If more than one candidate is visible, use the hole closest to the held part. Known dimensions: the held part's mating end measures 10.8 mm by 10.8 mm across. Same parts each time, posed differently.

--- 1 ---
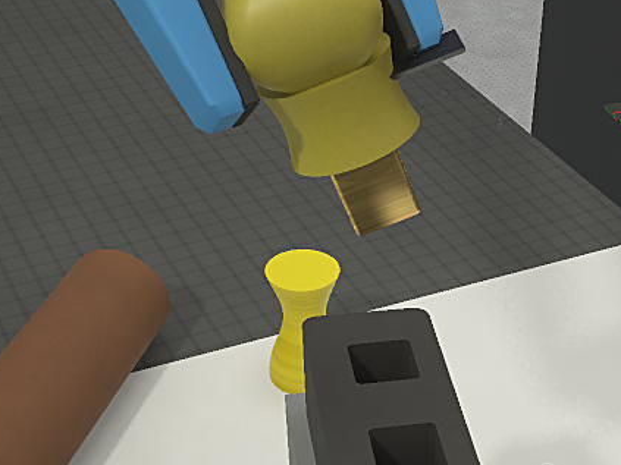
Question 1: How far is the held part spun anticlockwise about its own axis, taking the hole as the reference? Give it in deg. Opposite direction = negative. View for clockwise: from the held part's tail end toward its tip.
0
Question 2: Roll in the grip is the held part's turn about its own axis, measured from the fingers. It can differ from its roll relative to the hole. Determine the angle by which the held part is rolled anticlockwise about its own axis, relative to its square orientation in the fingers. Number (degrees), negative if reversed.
-22
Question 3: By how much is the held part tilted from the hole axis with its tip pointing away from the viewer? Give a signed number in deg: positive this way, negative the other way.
2
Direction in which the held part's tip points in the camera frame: [0.28, 0.68, 0.68]

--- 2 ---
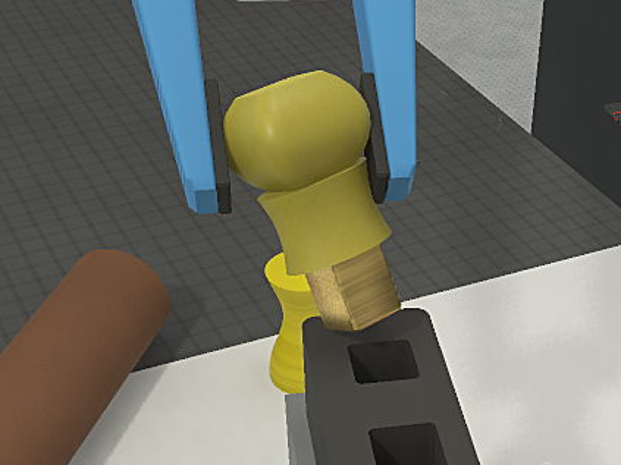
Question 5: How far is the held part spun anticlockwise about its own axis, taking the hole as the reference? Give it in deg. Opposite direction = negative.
30
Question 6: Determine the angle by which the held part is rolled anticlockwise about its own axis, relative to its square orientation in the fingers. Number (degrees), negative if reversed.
27
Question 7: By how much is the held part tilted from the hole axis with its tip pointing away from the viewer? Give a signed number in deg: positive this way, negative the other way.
-20
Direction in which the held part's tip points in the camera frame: [0.29, 0.88, 0.38]

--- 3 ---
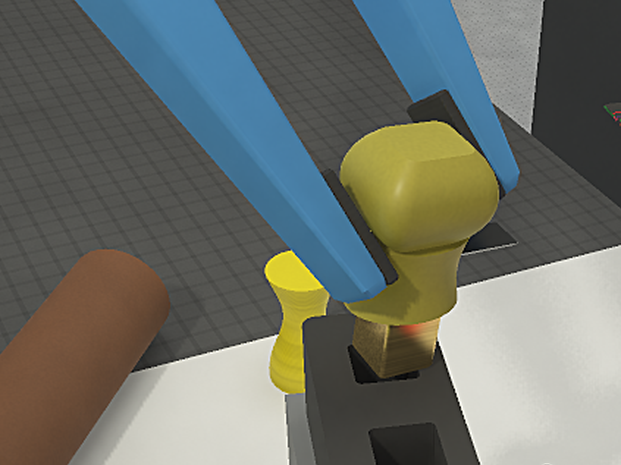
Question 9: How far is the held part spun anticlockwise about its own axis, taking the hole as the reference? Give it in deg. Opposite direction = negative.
20
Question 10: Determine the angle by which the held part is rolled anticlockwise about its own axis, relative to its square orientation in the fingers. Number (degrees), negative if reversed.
-17
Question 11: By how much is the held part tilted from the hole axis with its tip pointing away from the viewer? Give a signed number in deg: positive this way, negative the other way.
-1
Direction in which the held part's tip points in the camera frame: [-0.19, 0.75, 0.63]

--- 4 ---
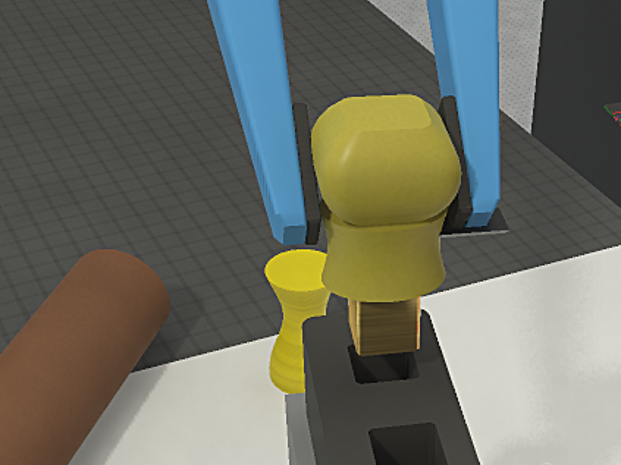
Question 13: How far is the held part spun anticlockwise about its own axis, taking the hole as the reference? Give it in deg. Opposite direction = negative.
0
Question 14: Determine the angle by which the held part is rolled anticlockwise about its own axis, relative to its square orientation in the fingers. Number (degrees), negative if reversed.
0
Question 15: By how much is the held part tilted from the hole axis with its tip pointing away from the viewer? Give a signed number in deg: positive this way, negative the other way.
0
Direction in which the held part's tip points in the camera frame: [-0.07, 0.75, 0.66]
